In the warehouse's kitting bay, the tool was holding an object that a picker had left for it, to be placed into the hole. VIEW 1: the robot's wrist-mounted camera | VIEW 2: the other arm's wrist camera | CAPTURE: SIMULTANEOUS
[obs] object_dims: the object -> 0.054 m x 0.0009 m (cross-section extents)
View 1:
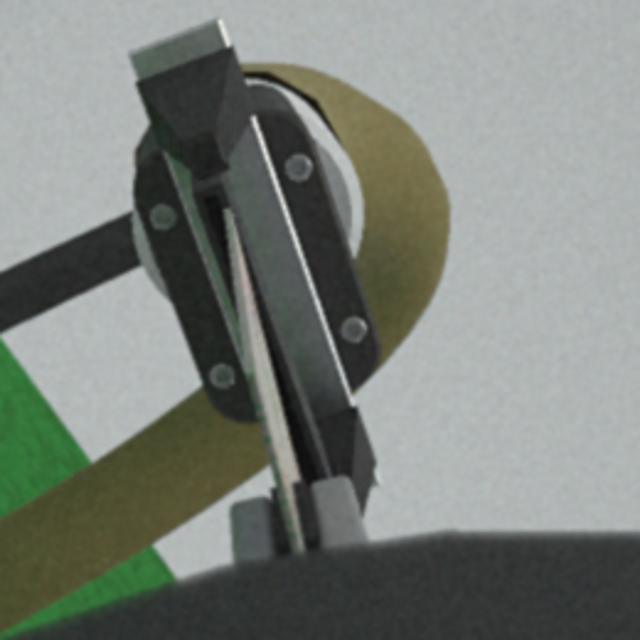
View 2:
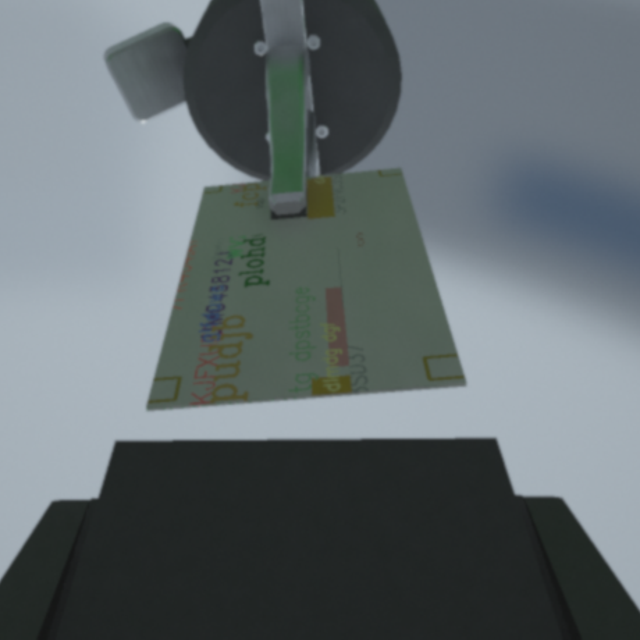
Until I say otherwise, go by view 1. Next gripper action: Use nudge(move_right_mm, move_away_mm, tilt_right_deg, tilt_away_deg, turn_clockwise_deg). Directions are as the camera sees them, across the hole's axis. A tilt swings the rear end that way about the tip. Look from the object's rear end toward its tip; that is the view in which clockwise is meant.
nudge(0.3, 0.0, 0, 0, -5)
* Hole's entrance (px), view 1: [270, 364]
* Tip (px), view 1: [272, 385]
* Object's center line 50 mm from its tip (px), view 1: [295, 506]
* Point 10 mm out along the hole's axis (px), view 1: [273, 382]
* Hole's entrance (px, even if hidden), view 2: [305, 450]
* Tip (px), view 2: [304, 397]
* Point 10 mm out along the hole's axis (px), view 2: [304, 404]
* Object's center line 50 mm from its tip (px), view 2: [302, 245]
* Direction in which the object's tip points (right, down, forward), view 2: [-0.01, 0.48, -0.88]
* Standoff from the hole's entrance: 11 mm
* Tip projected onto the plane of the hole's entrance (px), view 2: [304, 449]
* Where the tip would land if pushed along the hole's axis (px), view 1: [268, 364]
